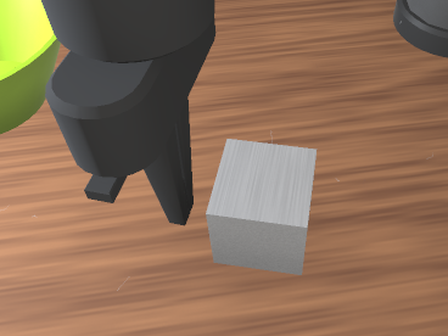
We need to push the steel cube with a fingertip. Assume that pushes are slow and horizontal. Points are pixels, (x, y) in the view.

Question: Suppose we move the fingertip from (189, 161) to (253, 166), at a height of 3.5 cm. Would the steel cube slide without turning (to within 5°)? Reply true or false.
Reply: false
